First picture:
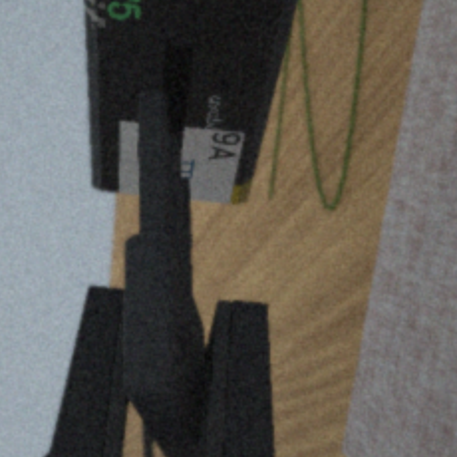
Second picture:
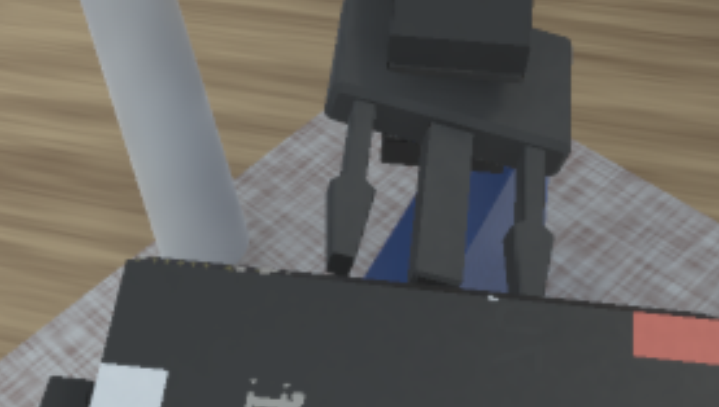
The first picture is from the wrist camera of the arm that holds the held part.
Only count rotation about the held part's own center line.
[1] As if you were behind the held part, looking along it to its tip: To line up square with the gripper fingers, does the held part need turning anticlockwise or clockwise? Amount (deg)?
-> Clockwise, 13.1°
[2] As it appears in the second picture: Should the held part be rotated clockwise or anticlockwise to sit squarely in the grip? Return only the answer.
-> Anticlockwise
